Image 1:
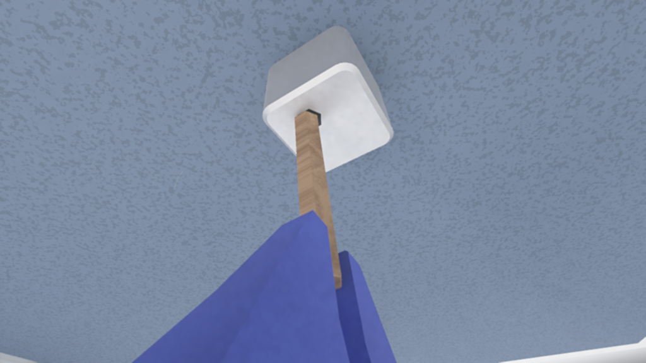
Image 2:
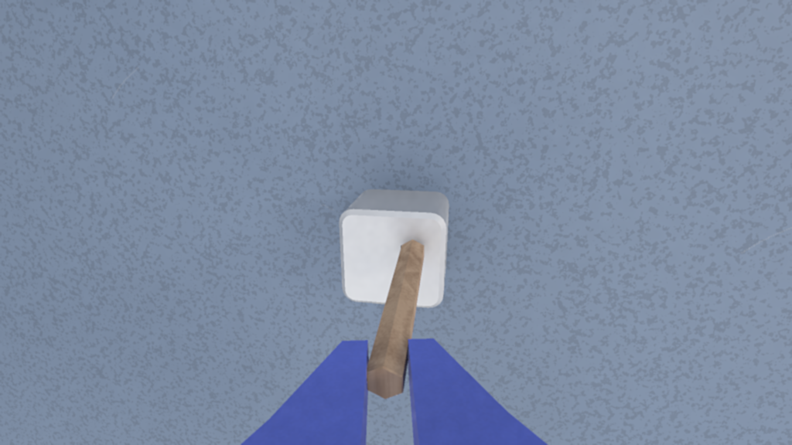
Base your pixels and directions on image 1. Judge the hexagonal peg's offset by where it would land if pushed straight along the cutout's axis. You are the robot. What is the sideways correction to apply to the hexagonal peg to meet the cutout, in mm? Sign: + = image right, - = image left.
+1.4 mm

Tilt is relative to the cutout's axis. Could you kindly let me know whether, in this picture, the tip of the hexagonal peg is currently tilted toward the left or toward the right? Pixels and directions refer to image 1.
The tip is tilted toward the left.

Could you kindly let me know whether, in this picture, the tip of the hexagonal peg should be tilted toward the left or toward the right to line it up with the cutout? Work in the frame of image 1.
The tip should be tilted toward the right.

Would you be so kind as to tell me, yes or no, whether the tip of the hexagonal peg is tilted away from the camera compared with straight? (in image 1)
Yes

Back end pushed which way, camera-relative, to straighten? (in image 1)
Away from the camera.

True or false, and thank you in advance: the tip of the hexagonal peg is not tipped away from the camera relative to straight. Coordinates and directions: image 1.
False
